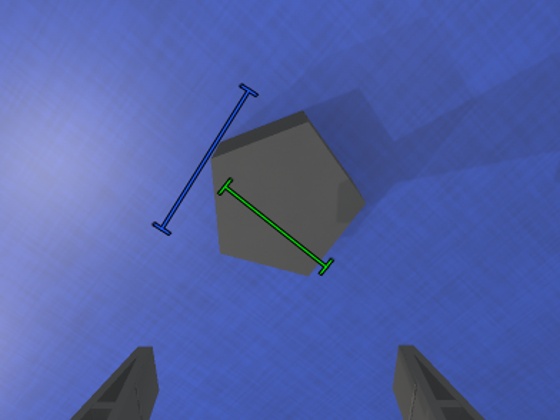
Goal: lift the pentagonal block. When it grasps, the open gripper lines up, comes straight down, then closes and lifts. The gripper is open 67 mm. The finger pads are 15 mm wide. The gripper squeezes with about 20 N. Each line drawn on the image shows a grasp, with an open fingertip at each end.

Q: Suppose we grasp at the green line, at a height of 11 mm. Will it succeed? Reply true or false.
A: false
